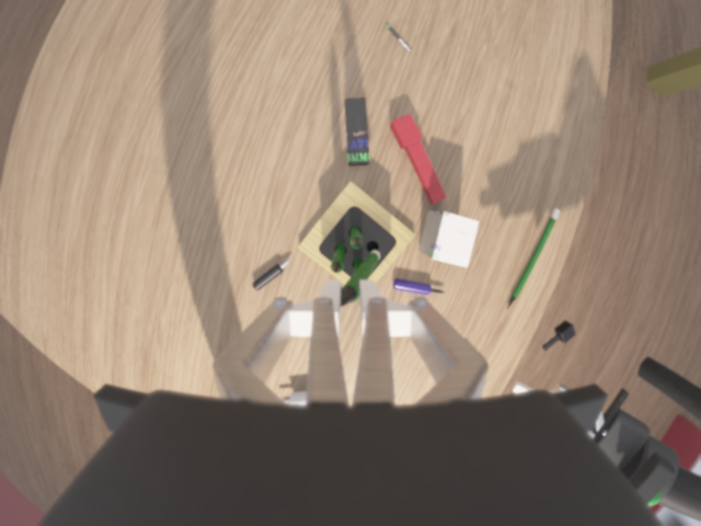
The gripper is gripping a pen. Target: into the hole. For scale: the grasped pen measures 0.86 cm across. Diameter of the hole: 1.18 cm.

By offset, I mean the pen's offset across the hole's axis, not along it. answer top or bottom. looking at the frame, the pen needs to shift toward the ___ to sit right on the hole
top
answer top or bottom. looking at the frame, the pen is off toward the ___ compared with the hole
bottom
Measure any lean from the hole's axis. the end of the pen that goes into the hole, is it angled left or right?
right
